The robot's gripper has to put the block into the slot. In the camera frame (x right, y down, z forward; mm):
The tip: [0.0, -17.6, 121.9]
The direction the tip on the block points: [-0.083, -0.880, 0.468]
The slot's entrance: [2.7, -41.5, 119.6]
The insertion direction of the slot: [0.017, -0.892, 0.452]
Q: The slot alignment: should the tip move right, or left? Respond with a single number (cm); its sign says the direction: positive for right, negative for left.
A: 0.24

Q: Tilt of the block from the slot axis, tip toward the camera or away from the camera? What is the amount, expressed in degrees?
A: 1.1° away

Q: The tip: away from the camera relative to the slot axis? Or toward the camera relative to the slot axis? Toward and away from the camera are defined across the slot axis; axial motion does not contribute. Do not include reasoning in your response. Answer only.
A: away

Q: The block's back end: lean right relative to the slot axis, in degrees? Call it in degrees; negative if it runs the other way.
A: 5.7
